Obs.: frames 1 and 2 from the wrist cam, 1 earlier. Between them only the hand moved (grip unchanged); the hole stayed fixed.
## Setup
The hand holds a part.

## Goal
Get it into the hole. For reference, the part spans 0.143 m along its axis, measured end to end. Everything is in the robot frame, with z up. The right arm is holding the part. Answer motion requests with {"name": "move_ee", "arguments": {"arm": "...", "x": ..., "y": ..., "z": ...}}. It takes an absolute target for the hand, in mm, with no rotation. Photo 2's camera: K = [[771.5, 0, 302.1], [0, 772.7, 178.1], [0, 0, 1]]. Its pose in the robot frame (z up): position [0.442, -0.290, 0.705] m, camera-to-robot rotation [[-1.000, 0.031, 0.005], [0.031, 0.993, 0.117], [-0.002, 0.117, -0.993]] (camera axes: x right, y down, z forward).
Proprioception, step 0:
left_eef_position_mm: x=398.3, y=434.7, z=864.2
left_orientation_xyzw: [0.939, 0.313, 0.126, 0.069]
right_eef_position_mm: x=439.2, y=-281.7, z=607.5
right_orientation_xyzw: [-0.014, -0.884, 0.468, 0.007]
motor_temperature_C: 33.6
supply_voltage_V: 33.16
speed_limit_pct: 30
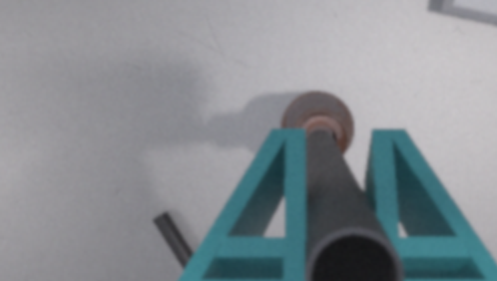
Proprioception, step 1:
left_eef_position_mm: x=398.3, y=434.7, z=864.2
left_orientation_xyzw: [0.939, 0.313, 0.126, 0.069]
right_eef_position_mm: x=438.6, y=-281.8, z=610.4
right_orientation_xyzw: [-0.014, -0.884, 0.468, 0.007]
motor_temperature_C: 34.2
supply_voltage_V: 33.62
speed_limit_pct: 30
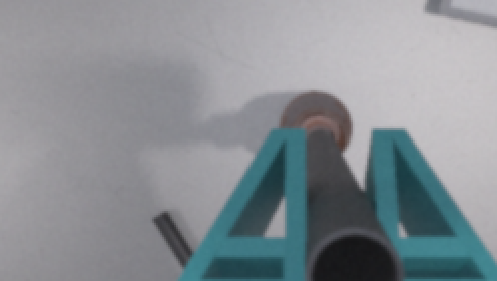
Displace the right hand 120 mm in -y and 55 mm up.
{"name": "move_ee", "arguments": {"arm": "right", "x": 438.6, "y": -401.8, "z": 665.4}}
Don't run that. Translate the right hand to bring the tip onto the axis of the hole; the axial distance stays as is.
{"name": "move_ee", "arguments": {"arm": "right", "x": 438.5, "y": -281.8, "z": 610.4}}
